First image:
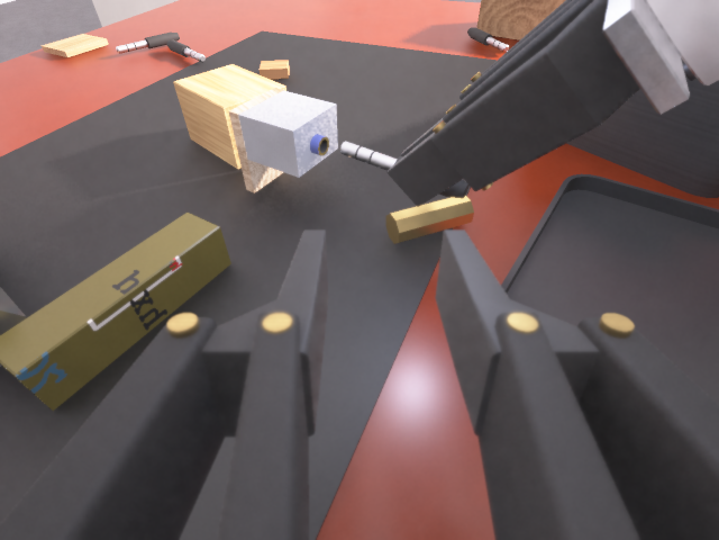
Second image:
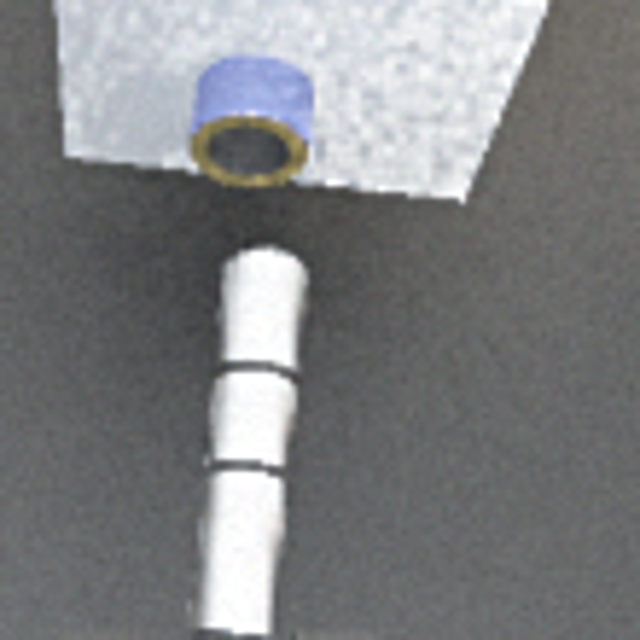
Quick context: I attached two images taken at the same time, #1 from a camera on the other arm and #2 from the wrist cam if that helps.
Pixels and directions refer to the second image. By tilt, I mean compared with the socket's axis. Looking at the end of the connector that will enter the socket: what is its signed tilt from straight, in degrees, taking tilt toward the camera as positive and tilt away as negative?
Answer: 3°
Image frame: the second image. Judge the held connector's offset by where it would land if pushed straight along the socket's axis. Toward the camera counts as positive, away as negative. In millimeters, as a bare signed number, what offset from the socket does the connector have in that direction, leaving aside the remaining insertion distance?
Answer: 1.0
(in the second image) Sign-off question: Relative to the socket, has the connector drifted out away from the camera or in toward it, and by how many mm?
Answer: In toward the camera, 1.0 mm
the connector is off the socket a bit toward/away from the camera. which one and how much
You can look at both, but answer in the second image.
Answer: toward, 1.0 mm
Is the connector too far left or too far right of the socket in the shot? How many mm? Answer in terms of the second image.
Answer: Right, 2.3 mm
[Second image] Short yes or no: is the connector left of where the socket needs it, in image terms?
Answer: No
